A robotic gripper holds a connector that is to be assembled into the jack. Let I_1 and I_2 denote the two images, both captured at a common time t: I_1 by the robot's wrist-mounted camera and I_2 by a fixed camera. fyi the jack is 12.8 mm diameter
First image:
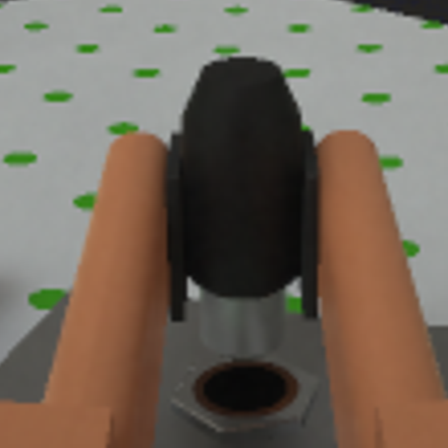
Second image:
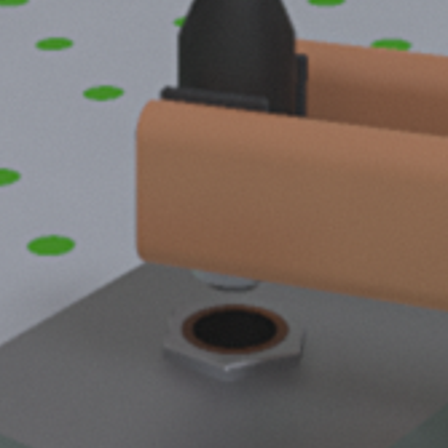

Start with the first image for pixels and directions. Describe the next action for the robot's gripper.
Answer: It's lined up and straight, so push it straight in.

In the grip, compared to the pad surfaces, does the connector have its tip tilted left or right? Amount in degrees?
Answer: 0°
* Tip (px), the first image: x=244, y=344
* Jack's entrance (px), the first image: x=245, y=388
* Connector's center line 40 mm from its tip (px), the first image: x=241, y=106
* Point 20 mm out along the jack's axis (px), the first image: x=242, y=280
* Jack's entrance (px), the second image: x=234, y=329
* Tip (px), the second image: x=233, y=279
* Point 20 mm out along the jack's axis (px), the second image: x=233, y=208
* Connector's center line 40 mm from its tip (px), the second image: x=237, y=23
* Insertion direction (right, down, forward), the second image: [0.07, 0.91, 0.41]
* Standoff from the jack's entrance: 8.4 mm
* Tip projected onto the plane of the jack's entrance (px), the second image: x=234, y=329
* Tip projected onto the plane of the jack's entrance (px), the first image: x=245, y=388
